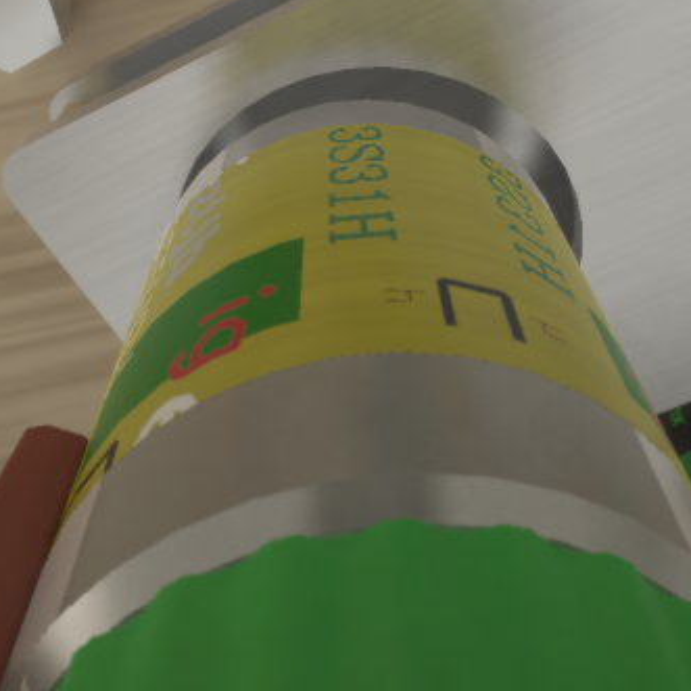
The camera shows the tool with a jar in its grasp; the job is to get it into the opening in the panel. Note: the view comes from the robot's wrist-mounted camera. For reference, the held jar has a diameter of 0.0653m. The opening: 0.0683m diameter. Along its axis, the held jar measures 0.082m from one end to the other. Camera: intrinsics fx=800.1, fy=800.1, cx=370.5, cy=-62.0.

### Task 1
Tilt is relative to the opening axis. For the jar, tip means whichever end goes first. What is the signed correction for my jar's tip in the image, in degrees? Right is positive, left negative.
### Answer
3°
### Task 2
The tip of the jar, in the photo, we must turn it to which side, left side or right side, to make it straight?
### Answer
right
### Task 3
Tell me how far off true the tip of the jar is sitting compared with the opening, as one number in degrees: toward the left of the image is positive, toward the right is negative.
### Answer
3°
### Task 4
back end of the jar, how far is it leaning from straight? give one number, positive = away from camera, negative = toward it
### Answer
-6°
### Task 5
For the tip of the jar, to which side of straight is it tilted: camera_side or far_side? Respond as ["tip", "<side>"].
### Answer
["tip", "far_side"]
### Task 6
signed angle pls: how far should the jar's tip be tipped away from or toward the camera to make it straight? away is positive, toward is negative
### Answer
-6°
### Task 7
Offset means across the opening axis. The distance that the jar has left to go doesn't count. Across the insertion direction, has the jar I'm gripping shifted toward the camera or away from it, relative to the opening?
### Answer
It has shifted away from the camera.
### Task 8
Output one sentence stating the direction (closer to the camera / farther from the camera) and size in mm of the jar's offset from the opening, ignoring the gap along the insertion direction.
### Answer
The jar is 2.2 mm farther from the camera.
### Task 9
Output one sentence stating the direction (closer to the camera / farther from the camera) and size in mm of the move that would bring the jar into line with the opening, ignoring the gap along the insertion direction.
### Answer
Move it 2.2 mm closer to the camera.
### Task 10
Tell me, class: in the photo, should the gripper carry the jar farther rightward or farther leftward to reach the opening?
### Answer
It should carry it farther rightward.
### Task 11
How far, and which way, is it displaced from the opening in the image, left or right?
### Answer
2.7 mm left
